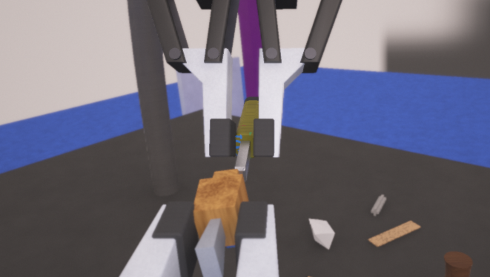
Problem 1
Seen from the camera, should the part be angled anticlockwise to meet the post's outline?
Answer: No

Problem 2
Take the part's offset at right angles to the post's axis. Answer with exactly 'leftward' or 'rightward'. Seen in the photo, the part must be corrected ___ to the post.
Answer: rightward

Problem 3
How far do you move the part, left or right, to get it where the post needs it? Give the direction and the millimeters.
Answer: 3.2 mm right

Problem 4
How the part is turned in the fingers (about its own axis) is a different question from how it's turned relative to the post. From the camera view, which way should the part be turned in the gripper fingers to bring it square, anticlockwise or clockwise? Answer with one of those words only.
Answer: clockwise

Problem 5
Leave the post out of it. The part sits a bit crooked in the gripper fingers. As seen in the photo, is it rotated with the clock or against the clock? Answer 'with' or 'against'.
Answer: against
